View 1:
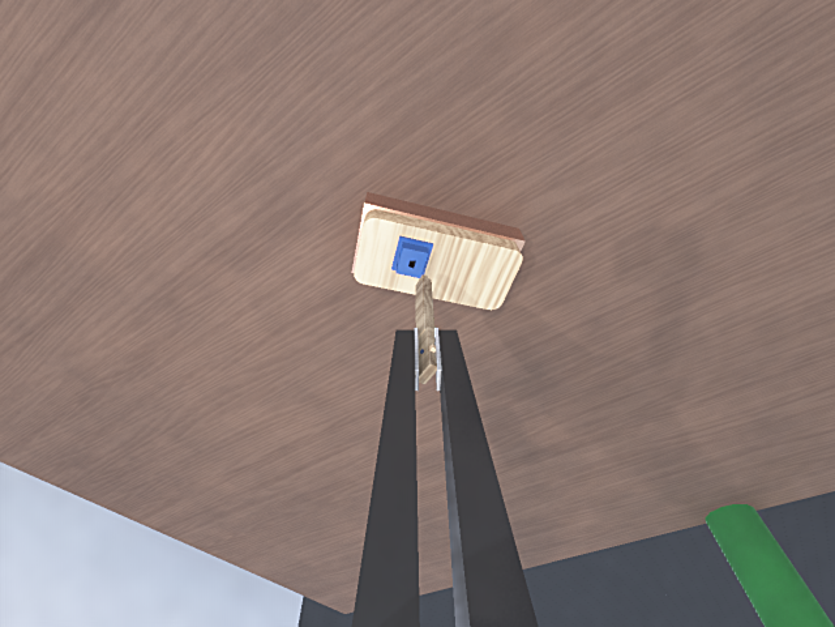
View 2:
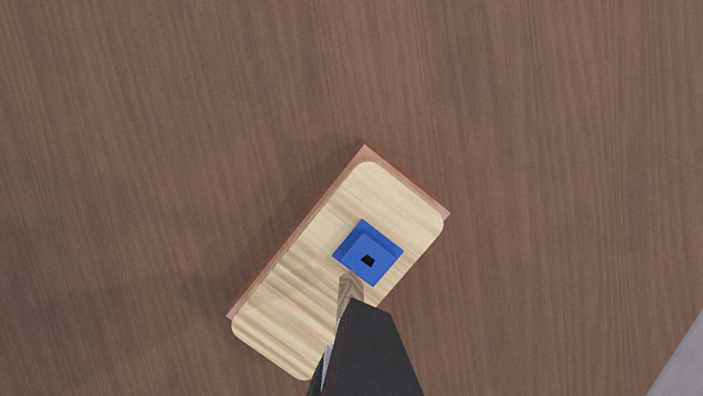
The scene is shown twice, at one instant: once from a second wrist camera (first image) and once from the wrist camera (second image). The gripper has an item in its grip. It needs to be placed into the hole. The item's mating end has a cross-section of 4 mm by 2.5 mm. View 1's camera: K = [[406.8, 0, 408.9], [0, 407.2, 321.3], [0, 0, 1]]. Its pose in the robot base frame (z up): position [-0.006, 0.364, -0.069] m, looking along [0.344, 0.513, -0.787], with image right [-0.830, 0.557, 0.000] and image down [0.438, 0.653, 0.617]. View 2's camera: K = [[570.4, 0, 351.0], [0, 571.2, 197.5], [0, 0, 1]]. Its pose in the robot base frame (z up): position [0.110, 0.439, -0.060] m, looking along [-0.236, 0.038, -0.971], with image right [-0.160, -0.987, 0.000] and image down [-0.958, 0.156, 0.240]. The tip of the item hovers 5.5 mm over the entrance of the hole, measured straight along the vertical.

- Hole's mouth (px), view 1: (412, 264)
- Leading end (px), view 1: (423, 277)
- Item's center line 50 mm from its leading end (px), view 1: (426, 351)
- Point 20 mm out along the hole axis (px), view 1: (412, 287)
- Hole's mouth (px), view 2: (368, 260)
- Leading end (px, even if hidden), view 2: (351, 275)
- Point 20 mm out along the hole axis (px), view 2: (370, 284)
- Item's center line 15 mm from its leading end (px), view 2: (351, 294)
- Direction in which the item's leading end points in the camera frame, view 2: [0.01, -0.23, 0.97]
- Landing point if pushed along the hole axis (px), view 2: (351, 269)
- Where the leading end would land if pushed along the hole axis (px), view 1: (422, 270)
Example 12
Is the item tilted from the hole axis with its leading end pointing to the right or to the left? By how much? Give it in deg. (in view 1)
0°
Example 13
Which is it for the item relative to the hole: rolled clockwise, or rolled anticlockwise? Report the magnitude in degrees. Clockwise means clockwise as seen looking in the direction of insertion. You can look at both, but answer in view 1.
Clockwise, 16°
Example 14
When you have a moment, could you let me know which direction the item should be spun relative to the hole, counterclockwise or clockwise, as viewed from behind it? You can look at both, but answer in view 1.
Counterclockwise
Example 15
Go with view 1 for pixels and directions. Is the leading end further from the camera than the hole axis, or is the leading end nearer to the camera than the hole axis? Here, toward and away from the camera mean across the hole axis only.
Further
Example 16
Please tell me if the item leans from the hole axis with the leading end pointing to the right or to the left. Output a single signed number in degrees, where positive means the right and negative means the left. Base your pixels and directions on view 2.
0
